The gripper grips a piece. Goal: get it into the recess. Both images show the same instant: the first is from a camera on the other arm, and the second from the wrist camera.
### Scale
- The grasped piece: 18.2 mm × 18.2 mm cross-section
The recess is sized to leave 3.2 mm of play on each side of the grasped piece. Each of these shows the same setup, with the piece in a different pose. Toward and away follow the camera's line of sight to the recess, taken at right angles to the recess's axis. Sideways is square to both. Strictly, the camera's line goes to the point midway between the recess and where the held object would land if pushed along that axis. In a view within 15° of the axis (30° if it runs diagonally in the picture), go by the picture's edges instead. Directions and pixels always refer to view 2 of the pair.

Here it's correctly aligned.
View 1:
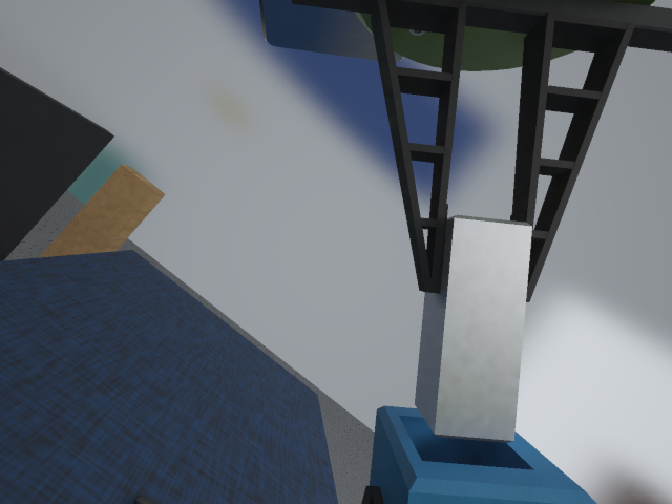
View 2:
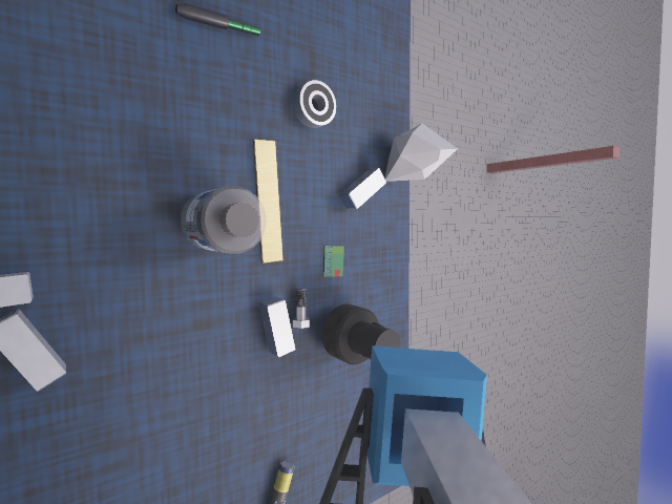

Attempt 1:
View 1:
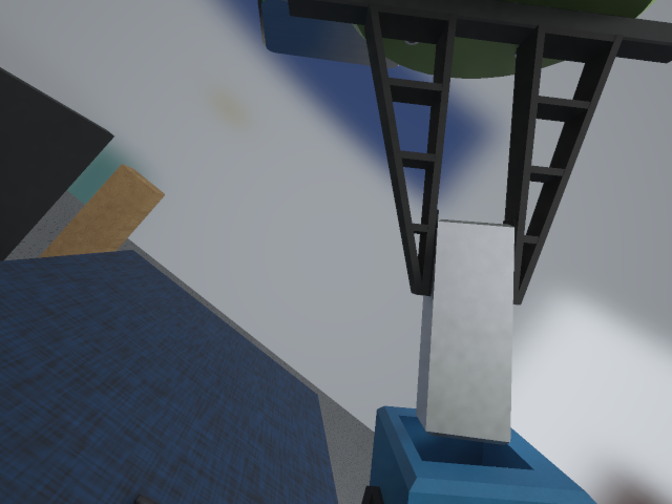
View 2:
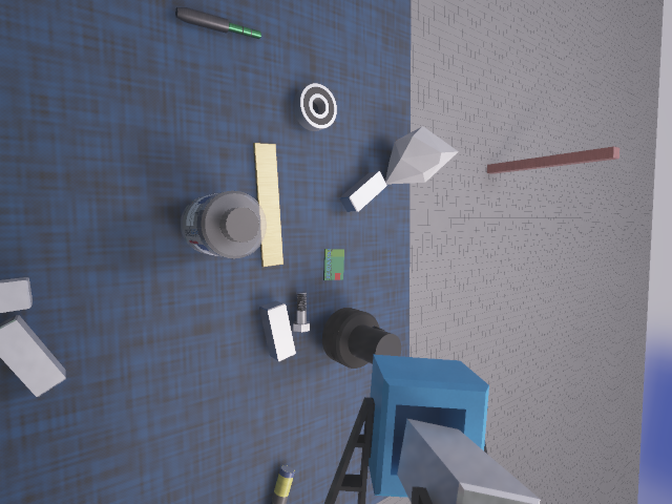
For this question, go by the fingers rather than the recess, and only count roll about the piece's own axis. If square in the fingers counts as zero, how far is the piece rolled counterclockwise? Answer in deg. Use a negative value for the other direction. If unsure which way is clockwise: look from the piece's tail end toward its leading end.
-8
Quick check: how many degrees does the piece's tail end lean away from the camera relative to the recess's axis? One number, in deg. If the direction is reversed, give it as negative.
-7
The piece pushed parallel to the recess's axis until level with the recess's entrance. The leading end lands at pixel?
(425, 446)
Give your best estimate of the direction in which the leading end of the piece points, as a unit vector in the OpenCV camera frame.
[-0.05, 0.14, 0.99]

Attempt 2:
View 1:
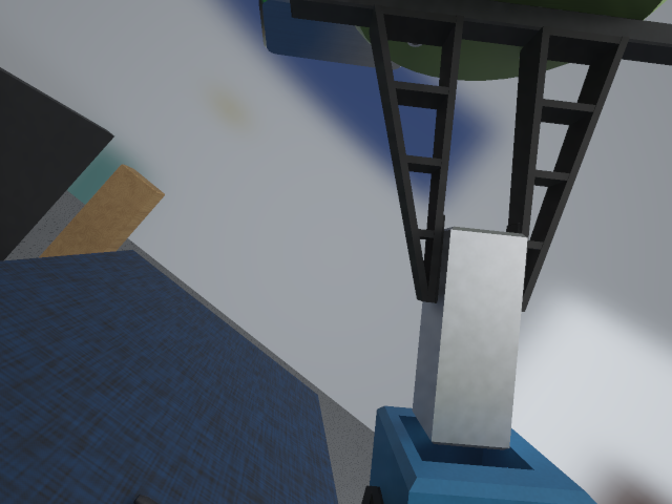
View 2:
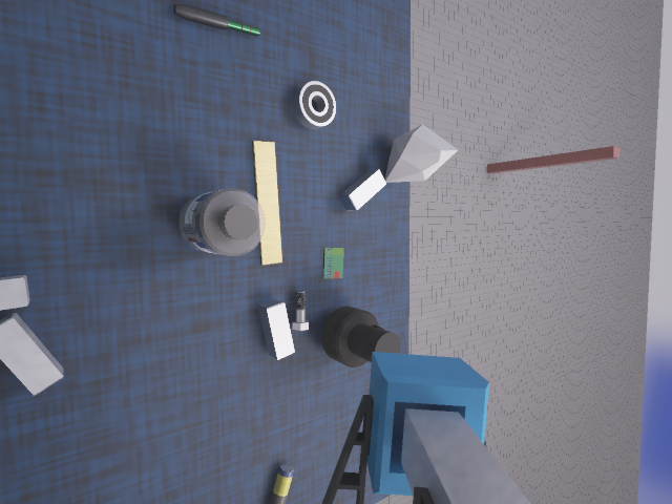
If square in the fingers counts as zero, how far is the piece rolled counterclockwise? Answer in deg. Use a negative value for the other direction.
0
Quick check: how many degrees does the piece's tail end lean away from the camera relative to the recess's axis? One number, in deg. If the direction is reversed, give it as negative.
0
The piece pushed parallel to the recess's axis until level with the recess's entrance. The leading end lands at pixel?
(428, 434)
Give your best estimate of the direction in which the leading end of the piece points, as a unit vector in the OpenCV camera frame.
[-0.03, -0.02, 1.00]

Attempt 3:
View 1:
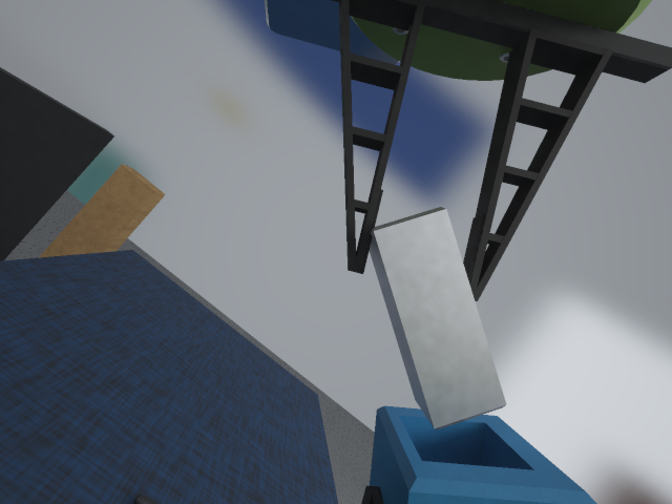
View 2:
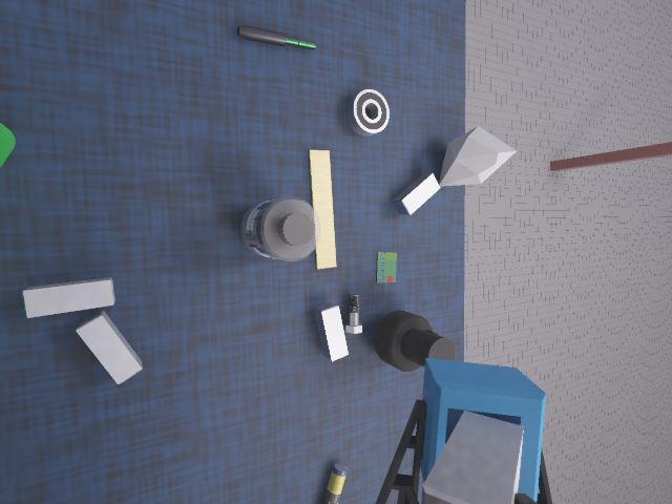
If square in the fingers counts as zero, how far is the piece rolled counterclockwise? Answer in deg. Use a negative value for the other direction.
0
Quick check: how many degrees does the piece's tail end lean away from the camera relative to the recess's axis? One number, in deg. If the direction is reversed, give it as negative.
-12
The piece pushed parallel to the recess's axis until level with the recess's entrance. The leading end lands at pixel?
(485, 434)
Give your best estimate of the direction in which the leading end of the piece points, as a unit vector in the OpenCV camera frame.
[0.49, 0.00, 0.87]

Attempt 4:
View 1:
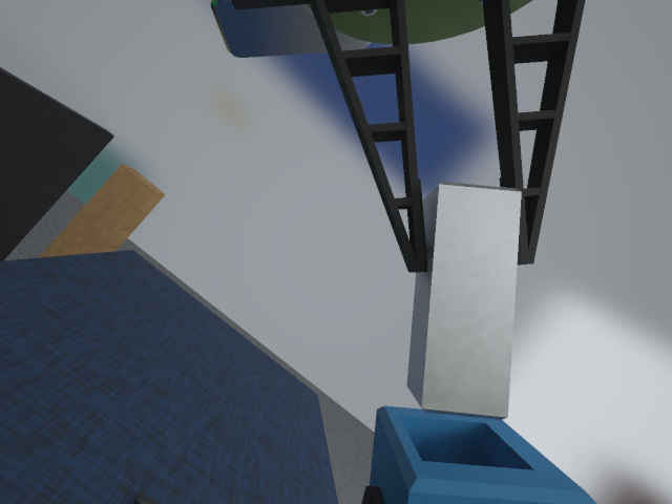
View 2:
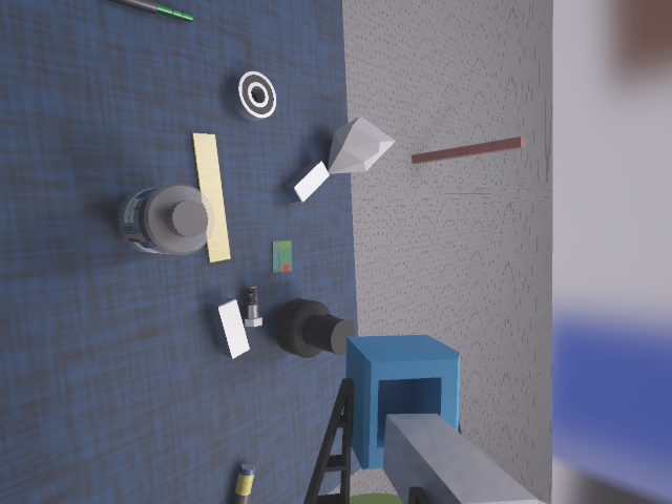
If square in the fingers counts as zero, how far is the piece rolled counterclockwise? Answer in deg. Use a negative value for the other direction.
0
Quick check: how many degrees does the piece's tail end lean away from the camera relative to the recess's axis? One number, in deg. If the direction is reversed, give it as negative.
-2
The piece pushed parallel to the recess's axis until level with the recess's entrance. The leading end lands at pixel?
(398, 426)
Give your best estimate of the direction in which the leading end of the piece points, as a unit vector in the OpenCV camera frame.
[-0.20, 0.02, 0.98]
